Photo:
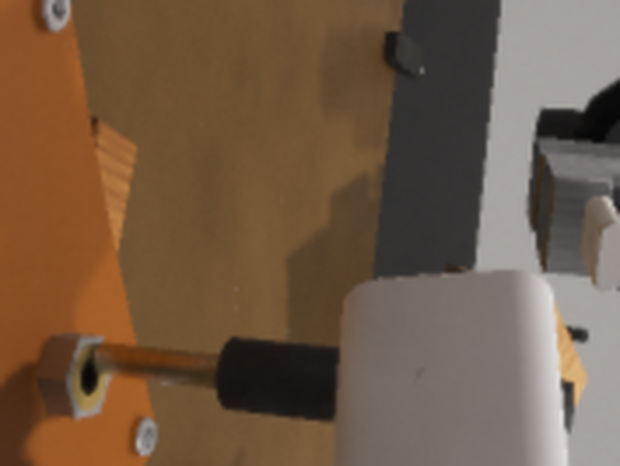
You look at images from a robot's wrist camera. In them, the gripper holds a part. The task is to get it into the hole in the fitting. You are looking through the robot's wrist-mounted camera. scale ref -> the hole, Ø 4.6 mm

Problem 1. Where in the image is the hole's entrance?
x=89, y=377

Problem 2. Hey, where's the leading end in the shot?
x=98, y=357

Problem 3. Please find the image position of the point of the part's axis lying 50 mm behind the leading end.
x=506, y=402

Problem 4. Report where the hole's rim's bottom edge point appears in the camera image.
x=87, y=396

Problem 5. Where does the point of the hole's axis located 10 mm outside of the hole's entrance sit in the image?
x=162, y=386

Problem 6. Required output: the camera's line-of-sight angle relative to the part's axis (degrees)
59°

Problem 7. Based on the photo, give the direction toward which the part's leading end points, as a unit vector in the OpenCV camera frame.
[-0.98, -0.07, 0.20]

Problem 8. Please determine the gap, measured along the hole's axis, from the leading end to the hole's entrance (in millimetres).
0.2 mm

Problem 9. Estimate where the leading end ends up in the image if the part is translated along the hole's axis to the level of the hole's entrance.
x=96, y=357

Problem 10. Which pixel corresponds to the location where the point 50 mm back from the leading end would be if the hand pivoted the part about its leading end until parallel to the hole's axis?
x=508, y=404

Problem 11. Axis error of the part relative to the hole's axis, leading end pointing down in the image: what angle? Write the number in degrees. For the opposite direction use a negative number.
0

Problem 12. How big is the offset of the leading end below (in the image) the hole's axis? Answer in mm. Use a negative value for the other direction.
-2.4

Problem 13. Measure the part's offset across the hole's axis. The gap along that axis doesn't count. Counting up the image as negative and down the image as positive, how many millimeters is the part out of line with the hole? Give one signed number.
-2.4 mm

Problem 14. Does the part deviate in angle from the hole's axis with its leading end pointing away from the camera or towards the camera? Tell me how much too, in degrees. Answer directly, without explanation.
away, 1°
